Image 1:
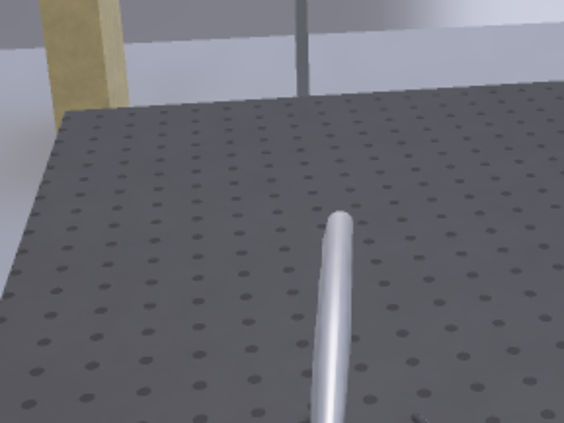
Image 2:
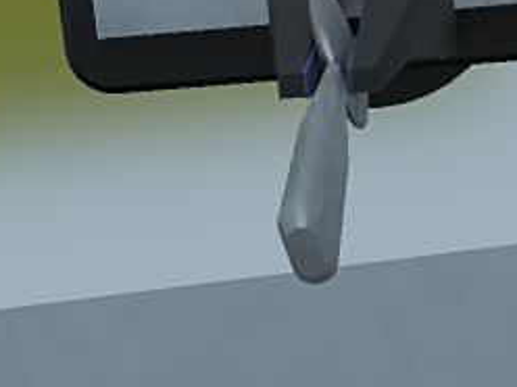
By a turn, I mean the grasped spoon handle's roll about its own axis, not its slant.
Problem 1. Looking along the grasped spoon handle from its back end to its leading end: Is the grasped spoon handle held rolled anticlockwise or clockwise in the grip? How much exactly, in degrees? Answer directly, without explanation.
14° clockwise
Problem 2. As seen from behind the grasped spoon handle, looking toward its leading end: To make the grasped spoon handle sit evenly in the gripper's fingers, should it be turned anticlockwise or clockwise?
Anticlockwise
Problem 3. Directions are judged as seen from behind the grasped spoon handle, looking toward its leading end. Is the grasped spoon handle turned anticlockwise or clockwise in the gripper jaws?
Clockwise
